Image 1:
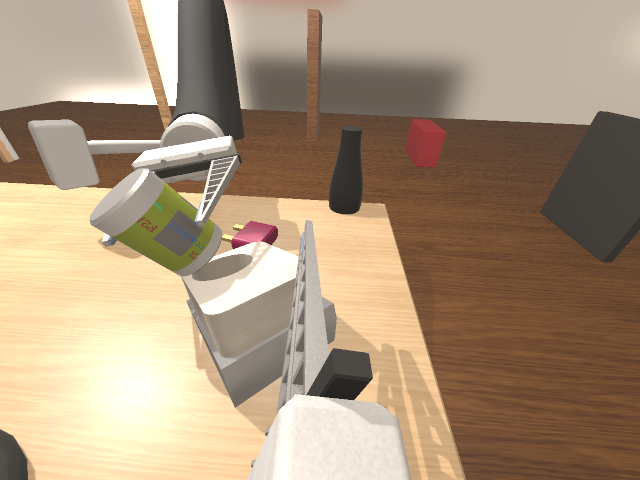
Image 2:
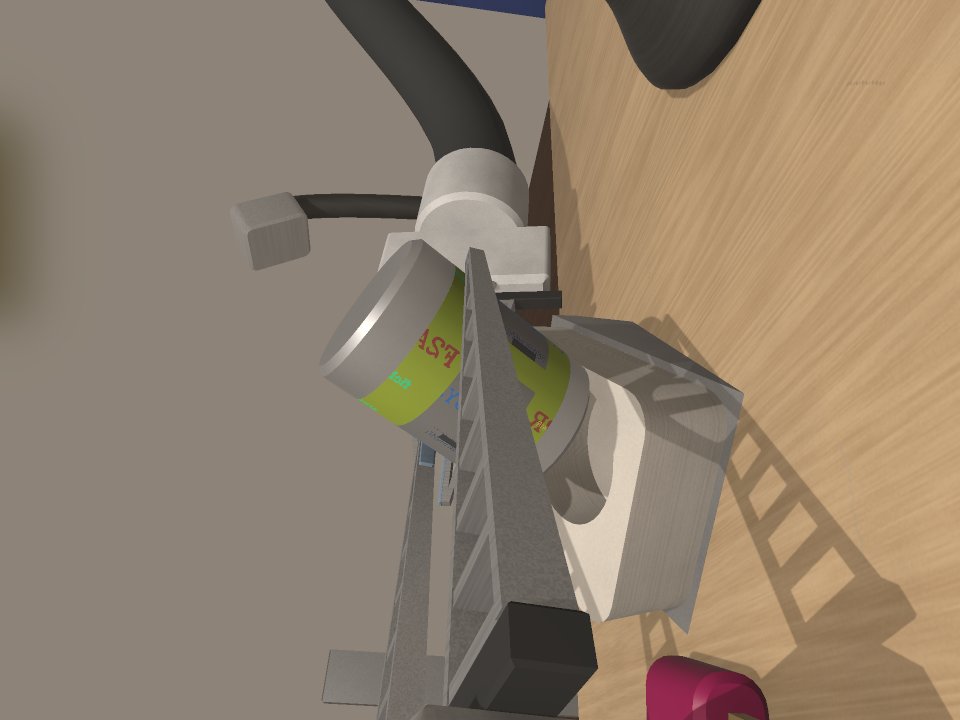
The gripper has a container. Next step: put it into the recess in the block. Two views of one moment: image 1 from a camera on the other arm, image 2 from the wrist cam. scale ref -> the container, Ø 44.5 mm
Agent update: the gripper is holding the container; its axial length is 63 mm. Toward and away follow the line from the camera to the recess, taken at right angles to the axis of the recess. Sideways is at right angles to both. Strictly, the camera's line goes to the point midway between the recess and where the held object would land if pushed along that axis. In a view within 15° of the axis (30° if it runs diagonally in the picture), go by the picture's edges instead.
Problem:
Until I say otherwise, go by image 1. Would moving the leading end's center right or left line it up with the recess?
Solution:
right
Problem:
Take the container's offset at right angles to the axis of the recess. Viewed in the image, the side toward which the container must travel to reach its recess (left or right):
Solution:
Right
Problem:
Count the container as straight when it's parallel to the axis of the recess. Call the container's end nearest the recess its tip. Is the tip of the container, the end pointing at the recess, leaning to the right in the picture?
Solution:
Yes
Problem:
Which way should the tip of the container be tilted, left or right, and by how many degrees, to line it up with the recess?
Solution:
Left, 30.2 degrees
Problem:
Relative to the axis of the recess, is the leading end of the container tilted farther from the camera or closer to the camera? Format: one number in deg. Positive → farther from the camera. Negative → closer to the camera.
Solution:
16.5
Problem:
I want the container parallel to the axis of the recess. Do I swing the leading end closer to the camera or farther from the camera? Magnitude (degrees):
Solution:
16.5° closer
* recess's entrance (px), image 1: (223, 266)
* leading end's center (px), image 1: (200, 251)
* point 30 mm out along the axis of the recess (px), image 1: (210, 229)
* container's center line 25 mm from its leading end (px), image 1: (172, 231)
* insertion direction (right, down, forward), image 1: [0.18, 0.93, 0.32]
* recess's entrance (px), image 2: (570, 451)
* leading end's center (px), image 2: (539, 428)
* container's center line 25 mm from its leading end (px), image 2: (475, 381)
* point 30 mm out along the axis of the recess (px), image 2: (484, 457)
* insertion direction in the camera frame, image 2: [0.92, 0.00, 0.40]
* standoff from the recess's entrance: 15.8 mm
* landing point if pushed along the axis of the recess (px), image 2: (584, 425)
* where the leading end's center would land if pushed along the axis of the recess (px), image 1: (207, 269)
